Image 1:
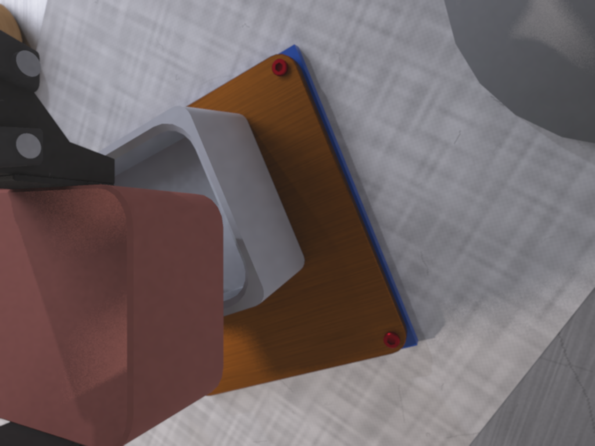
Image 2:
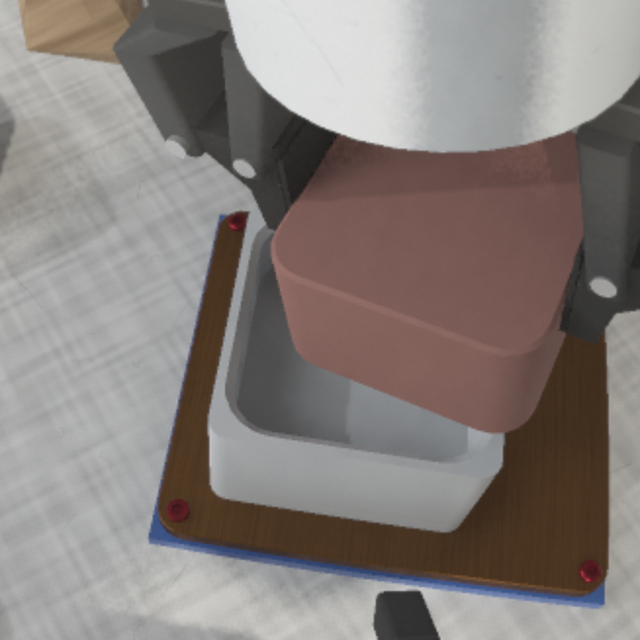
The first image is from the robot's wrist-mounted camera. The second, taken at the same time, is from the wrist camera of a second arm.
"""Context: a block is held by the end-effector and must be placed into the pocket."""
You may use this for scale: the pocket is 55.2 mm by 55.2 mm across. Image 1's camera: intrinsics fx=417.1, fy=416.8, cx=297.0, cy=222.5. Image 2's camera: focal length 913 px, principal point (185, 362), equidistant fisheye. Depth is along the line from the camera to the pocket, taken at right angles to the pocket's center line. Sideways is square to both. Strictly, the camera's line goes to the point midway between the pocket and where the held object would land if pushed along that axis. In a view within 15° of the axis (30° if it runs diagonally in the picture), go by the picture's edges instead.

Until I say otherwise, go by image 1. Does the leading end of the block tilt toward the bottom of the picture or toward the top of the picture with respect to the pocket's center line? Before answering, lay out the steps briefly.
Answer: Leading end at (146, 289)
30 mm back along its center line: (47, 308)
If it were straight, that would be at (55, 333)
The difference has a component of 25.6 px toward the top of the picture
At about 4.46 px/mm, that's 25.6 / 4.46 = 5.7 mm
Its tail end leans asin(5.7 / 30) = 11° that way, so its leading end points toward the bottom of the picture
Answer: down
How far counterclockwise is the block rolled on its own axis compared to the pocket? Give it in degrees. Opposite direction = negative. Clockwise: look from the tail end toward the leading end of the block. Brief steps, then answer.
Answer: Across its leading end, its midline runs from (146, 380) to (146, 198)
Matched to the pocket, that would run from (170, 379) to (124, 204)
So it's rolled about 20° clockwise
Answer: -20
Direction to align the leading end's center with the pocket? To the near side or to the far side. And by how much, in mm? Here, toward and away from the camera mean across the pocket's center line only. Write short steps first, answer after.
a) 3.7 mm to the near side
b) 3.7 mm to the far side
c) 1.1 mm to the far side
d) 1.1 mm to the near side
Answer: Image 1: leading end at (146, 289), pocket at (148, 237)
Image 2: leading end at (446, 295), pocket at (369, 329)
Let g be the gap along the axis, d the offset away from image 1's camera, and s the offset downward in image 1
s ≈ 14.6 mm
In image 1 it looks 5.0 mm out along the axis: 0.67 g + 0.74 d - 0.06 s = 5.0
In image 2 it looks 11.4 mm out along the axis: 0.53 g - 0.84 d + 0.1 s = 11.4
Solving: g = 12.9 mm, d = -3.7 mm
Answer: b
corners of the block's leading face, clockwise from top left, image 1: (83, 200), (222, 196), (222, 396), (83, 367)
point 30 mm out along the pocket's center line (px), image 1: (68, 262)
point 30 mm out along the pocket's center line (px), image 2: (390, 251)
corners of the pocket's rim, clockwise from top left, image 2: (266, 215), (490, 250), (484, 460), (227, 420)
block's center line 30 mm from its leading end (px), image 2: (447, 206)
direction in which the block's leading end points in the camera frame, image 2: [0.22, 0.49, 0.84]
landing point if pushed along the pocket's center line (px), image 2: (434, 326)
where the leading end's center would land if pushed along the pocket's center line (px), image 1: (174, 276)
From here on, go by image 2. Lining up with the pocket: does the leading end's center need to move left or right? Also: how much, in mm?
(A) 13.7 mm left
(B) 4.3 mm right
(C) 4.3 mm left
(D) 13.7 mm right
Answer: A
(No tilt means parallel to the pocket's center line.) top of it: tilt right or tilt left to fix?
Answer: right
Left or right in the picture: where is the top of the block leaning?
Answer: Left
